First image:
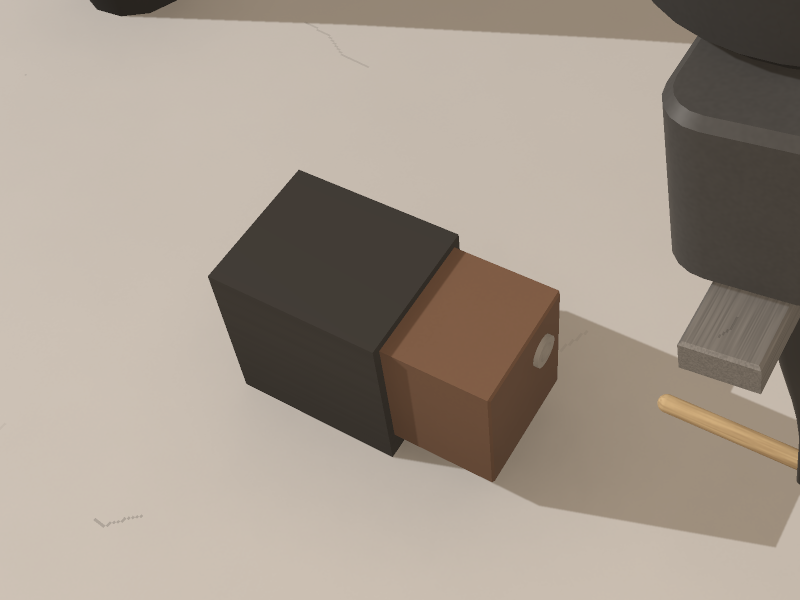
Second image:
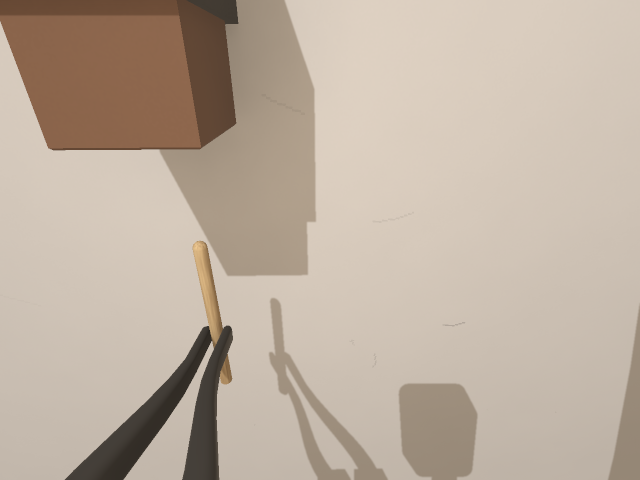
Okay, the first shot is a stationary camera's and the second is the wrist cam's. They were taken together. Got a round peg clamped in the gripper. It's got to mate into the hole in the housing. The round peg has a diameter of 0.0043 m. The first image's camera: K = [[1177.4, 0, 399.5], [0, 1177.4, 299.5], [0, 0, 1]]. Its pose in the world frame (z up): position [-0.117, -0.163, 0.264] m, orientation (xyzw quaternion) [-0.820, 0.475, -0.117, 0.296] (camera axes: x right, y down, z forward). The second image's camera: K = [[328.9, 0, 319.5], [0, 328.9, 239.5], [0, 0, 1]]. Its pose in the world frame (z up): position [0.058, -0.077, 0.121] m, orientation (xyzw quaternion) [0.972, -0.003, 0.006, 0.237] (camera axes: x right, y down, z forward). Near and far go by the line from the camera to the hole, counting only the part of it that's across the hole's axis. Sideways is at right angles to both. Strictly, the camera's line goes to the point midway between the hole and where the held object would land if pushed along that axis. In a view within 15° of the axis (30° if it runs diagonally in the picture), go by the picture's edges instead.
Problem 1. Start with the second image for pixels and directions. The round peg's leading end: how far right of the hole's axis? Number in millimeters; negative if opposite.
+0.3
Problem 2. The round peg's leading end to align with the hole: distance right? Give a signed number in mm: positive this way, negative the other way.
-0.3
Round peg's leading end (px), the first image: (658, 399)
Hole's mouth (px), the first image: (546, 352)
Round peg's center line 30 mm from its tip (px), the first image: (788, 455)
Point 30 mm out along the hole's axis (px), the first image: (665, 404)
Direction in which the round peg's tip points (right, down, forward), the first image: [-0.85, -0.37, 0.37]
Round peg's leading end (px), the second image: (198, 241)
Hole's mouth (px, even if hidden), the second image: (178, 145)
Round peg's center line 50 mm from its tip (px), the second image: (223, 362)
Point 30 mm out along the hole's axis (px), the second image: (199, 247)
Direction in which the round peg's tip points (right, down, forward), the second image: [-0.01, -0.89, -0.46]
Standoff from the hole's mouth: 28.0 mm
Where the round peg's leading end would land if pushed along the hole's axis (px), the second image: (180, 145)
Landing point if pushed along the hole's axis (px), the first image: (546, 351)
